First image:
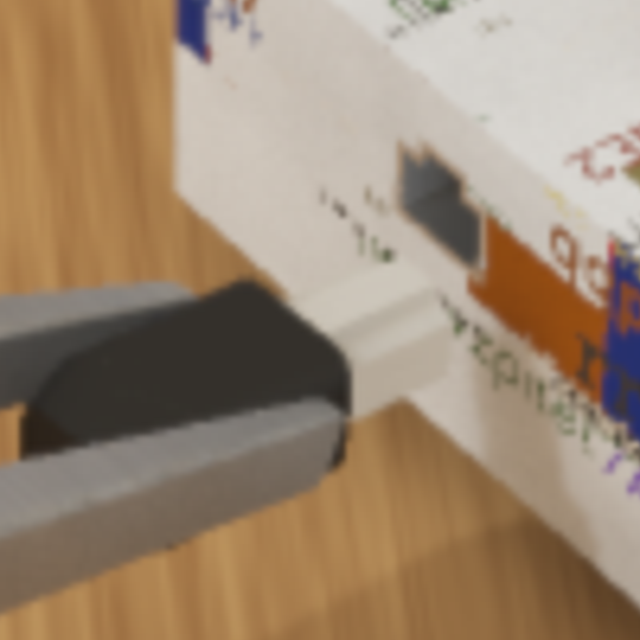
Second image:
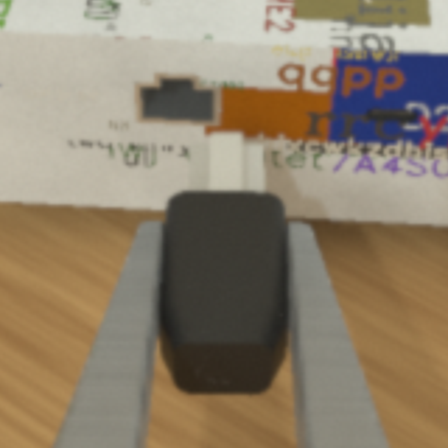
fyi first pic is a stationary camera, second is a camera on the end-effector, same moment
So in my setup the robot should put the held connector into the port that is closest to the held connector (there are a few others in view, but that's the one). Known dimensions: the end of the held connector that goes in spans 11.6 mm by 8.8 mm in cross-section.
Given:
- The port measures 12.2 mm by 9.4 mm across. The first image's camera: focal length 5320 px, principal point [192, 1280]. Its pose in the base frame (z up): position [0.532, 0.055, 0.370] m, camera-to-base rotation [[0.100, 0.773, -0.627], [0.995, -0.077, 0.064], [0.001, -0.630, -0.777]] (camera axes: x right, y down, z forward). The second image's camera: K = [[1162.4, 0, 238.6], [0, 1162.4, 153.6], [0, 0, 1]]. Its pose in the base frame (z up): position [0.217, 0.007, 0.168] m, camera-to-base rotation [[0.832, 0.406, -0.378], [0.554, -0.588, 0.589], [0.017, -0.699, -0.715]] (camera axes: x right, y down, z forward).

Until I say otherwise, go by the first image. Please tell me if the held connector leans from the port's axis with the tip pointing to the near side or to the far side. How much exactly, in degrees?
6° to the far side

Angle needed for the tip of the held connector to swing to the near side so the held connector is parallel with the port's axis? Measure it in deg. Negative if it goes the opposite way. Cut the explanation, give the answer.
6

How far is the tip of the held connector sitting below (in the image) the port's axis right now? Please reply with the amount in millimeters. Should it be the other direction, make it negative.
8

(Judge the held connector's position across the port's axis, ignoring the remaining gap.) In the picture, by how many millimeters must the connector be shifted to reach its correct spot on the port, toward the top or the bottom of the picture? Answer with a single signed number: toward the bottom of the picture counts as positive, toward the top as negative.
-8 mm

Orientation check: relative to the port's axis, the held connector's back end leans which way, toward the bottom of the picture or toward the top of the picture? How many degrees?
1° up

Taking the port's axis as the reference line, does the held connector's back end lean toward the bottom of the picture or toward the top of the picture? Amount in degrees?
1° up

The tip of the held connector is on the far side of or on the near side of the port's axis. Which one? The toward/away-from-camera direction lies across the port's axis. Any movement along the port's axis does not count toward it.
near side

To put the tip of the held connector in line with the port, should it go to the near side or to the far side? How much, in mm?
4 mm to the far side
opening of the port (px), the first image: [440, 211]
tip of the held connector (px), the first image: [413, 315]
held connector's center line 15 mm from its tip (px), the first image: [293, 371]
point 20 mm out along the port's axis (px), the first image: [274, 292]
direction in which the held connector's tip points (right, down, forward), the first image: [0.77, -0.43, 0.46]
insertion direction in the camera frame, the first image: [0.81, -0.46, 0.37]
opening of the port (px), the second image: [177, 104]
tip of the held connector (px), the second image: [226, 158]
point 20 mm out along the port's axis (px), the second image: [165, 193]
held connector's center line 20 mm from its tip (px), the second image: [225, 247]
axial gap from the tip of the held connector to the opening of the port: 10 mm
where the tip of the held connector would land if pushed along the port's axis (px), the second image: [230, 115]
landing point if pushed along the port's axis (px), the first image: [495, 275]
